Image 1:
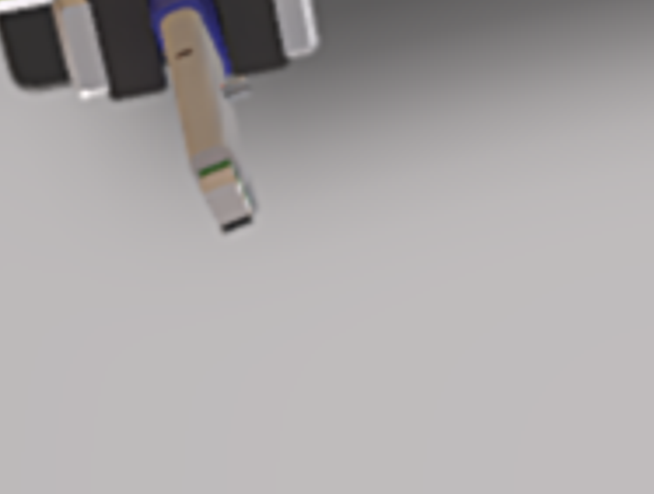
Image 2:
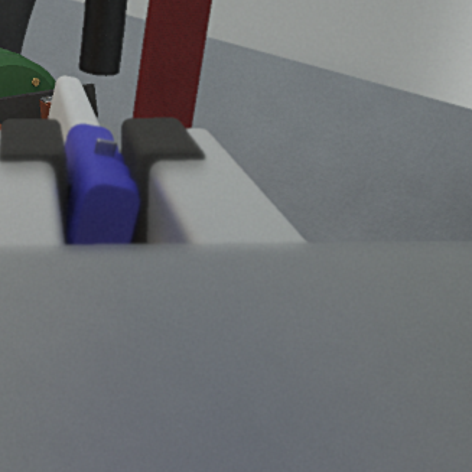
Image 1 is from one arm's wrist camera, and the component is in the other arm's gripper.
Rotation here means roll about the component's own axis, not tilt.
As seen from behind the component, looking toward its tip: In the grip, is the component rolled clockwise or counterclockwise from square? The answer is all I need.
clockwise
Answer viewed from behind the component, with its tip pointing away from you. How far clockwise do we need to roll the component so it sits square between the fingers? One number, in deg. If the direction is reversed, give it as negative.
-12
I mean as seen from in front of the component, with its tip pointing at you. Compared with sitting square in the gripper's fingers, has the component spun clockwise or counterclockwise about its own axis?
counterclockwise
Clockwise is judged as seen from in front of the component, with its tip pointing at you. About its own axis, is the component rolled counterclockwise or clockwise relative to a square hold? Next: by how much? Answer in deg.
12° counterclockwise
